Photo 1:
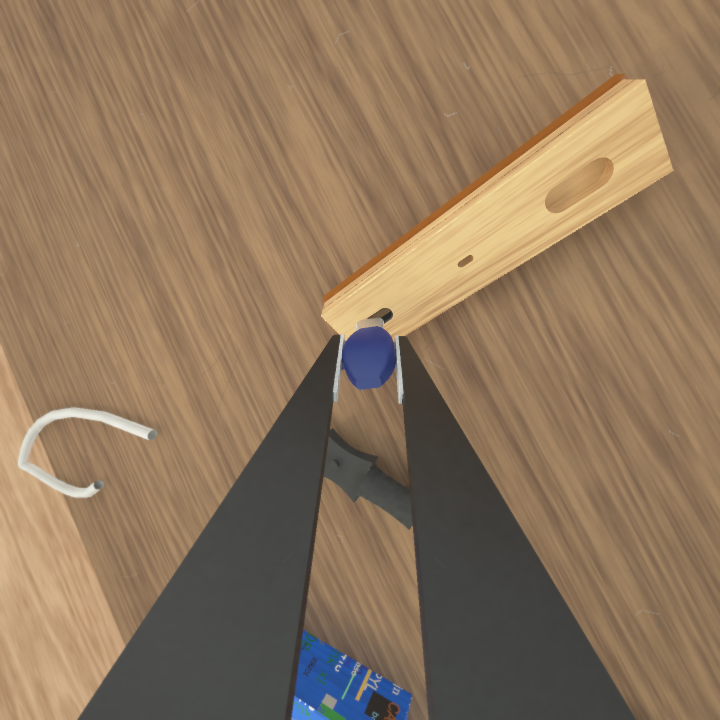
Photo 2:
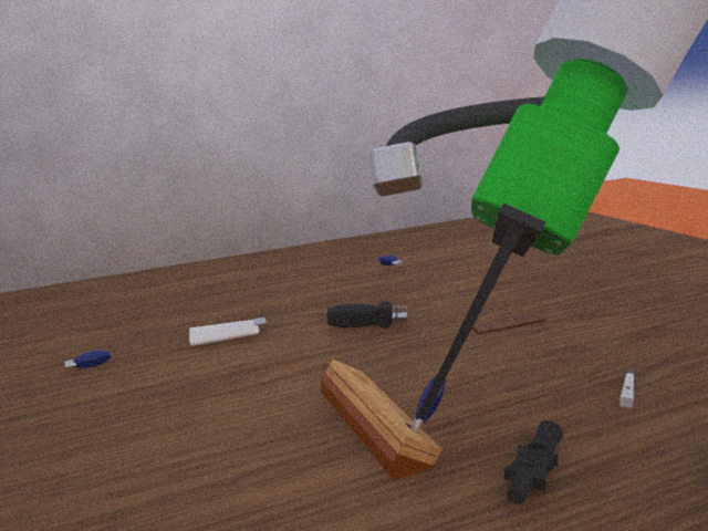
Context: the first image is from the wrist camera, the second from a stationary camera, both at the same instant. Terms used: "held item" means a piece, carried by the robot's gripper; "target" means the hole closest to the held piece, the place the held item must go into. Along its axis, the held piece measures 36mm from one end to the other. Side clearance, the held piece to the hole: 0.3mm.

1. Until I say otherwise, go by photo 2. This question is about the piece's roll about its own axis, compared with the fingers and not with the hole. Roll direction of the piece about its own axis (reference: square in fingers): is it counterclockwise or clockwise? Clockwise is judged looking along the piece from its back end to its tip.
Counterclockwise
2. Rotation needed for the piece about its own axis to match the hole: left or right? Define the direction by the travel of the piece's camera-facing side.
Right
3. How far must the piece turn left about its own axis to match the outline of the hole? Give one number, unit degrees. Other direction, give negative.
-29
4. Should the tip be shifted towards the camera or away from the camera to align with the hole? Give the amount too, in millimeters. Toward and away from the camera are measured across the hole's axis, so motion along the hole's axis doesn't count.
3.1 mm away
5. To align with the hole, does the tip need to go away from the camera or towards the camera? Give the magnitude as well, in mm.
3.1 mm away
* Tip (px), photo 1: (370, 323)
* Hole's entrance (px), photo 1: (378, 319)
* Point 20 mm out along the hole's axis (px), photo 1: (377, 350)
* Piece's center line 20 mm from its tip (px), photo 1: (369, 353)
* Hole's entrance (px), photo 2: (411, 428)
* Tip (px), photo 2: (414, 430)
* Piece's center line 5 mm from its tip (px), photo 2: (418, 422)
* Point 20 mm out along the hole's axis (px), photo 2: (427, 398)
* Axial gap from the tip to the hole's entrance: 0.3 mm
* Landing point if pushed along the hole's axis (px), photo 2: (414, 430)
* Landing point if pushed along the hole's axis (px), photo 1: (370, 322)
